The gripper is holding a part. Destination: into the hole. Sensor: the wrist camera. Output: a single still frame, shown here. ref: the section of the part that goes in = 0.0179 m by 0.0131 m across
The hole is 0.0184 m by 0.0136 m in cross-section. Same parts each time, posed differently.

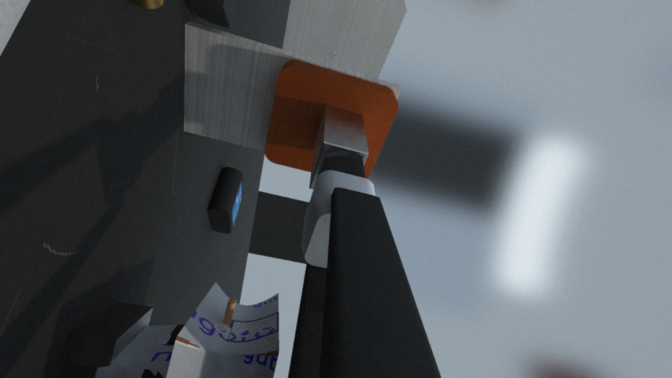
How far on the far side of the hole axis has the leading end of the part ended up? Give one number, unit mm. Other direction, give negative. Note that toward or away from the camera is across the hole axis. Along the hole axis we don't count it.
0.0
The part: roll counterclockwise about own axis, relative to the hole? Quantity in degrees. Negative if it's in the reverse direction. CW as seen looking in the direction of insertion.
0
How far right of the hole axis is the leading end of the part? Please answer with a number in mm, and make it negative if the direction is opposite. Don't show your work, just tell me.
0.0
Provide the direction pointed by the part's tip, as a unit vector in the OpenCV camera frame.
[0.00, -0.60, 0.80]

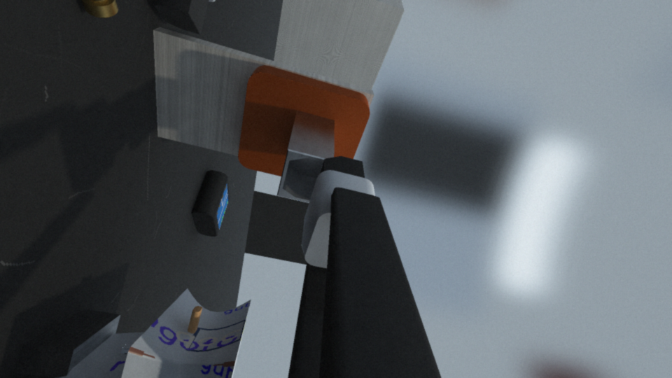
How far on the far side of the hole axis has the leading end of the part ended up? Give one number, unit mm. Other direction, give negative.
-2.4
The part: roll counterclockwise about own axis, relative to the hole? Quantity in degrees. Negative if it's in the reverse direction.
0
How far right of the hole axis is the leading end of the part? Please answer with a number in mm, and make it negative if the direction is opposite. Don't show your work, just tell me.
+12.0
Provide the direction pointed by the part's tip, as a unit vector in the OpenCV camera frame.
[0.00, -0.59, 0.81]

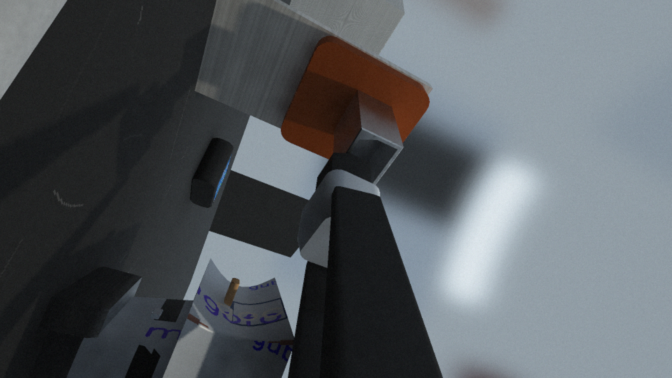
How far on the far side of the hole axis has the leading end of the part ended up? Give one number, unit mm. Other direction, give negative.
+3.3
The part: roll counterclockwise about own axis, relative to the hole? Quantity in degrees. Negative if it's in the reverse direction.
-1
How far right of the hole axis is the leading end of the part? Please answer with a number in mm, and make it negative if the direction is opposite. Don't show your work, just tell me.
-9.3
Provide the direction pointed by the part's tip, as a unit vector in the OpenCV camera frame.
[0.05, -0.66, 0.75]

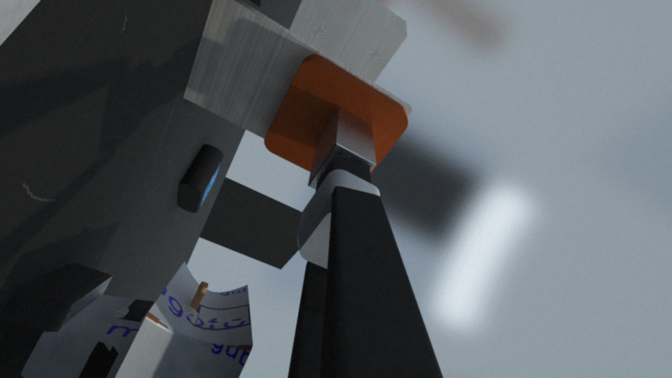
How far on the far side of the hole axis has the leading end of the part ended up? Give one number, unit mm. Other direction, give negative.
+0.1
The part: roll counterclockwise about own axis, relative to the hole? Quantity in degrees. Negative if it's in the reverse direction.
0
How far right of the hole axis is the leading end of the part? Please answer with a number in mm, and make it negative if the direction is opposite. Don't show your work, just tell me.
0.0
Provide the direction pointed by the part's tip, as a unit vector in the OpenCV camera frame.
[0.05, -0.58, 0.81]

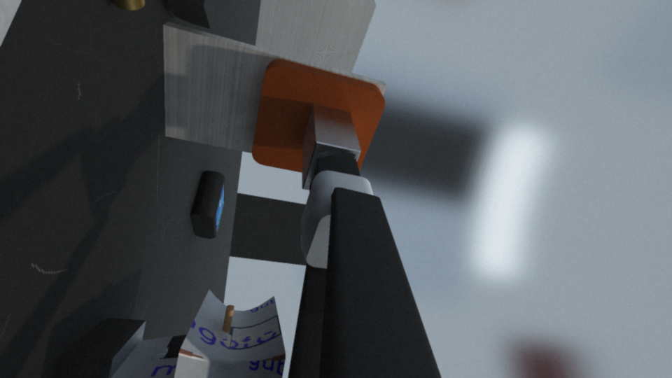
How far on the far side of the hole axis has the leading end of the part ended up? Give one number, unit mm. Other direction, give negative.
0.0
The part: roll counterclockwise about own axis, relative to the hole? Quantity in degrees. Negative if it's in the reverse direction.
0
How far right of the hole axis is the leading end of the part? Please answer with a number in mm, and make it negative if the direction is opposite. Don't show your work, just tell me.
0.0
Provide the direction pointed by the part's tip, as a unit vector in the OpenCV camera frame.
[-0.08, -0.61, 0.79]

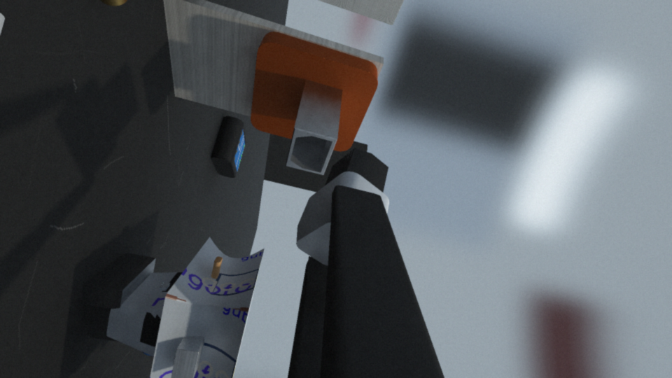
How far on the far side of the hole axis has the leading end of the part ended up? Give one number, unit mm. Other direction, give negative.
-8.3
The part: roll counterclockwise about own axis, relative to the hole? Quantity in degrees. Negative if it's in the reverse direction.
-21
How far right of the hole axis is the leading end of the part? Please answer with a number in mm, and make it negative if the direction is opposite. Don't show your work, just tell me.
+18.2
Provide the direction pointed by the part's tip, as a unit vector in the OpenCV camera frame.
[0.25, -0.71, 0.66]

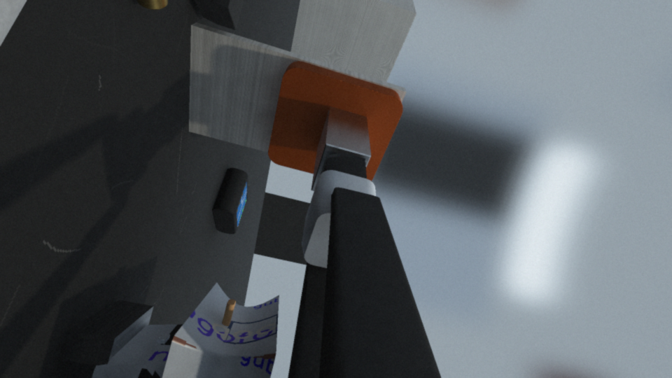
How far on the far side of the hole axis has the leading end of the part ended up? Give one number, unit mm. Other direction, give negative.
0.0
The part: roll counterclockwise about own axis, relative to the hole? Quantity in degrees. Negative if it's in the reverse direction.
0
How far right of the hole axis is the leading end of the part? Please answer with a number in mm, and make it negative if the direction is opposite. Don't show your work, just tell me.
+0.1
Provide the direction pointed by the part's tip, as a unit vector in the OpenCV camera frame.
[0.03, -0.60, 0.80]

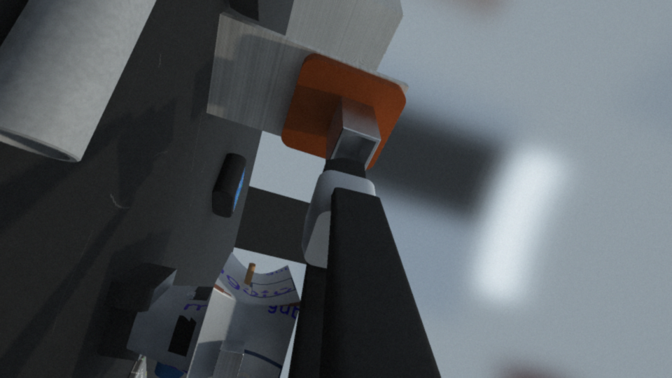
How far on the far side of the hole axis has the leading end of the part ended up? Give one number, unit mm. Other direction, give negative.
-2.3
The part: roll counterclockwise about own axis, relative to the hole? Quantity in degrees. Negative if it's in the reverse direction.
+4
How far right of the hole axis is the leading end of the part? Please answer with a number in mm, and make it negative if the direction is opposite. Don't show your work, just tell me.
-5.5
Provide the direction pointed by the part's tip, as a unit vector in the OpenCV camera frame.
[0.02, -0.57, 0.82]
